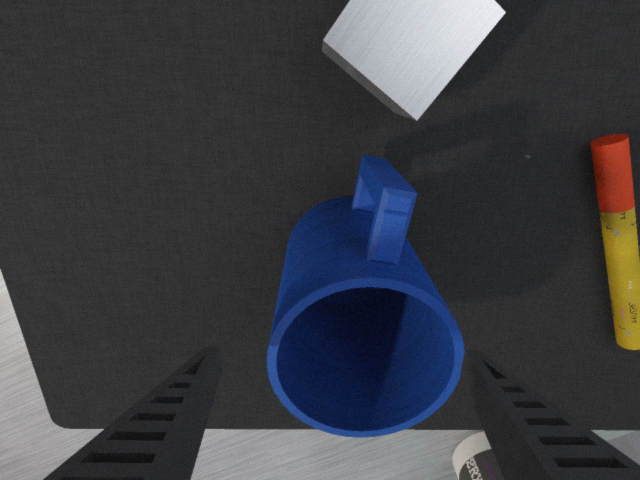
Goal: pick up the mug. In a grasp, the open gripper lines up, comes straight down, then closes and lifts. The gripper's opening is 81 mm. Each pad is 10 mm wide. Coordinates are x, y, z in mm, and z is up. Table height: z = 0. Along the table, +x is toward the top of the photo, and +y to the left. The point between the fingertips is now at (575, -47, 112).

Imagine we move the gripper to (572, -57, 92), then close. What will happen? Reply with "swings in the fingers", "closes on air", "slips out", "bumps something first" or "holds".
holds
